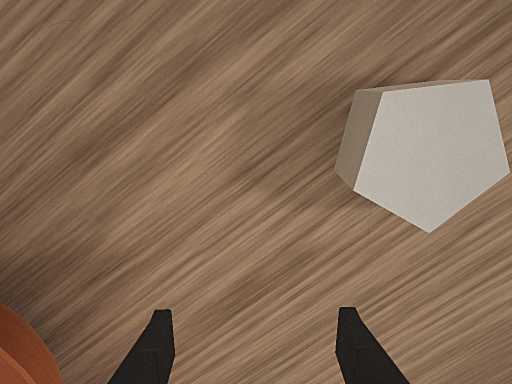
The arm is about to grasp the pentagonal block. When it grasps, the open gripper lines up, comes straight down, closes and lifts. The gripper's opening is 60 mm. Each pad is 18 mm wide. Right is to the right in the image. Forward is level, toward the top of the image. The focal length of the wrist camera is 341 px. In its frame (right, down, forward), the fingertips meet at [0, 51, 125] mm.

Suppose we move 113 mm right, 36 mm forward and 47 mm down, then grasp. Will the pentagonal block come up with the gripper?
No
